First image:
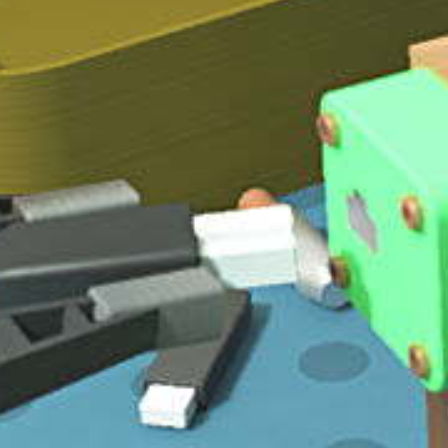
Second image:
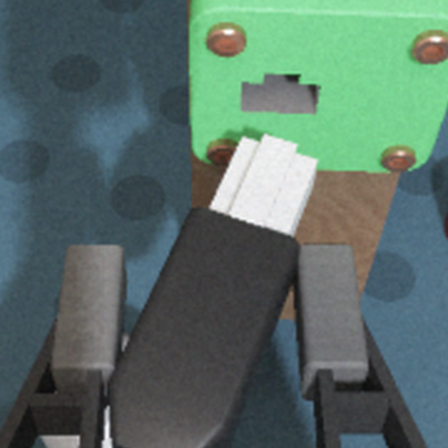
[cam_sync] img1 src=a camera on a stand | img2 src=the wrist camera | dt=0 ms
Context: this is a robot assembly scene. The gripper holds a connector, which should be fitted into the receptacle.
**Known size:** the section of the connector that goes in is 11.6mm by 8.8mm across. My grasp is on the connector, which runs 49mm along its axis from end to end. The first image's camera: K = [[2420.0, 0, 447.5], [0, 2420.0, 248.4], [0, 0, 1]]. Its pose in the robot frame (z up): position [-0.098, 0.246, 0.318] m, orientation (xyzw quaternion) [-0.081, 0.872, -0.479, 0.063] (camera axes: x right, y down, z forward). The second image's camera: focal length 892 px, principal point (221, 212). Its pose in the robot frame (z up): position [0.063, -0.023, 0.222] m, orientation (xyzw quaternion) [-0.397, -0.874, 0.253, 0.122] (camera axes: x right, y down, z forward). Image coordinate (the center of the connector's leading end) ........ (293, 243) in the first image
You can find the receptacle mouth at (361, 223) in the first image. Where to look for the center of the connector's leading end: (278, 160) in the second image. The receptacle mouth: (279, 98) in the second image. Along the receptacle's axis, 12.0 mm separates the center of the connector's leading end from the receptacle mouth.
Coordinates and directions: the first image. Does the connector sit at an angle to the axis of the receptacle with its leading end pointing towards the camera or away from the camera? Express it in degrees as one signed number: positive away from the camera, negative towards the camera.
-16

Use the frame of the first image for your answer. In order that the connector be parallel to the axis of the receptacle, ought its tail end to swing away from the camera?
No

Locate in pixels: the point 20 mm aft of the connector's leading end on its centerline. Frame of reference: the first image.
(167, 258)

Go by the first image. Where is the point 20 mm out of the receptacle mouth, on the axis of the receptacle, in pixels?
(247, 257)

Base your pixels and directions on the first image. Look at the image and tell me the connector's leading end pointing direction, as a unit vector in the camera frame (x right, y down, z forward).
[0.99, -0.11, 0.11]

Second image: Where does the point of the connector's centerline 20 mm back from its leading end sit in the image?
(232, 269)

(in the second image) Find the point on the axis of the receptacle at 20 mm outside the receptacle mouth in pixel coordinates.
(279, 204)

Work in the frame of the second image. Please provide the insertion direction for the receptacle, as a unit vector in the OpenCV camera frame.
[0.04, -0.84, 0.54]

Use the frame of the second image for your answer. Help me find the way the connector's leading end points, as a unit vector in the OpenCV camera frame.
[0.35, -0.79, 0.50]

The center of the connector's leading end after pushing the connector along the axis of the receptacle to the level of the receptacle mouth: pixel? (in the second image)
(278, 98)

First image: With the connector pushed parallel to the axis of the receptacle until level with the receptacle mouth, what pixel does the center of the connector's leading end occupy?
(361, 223)
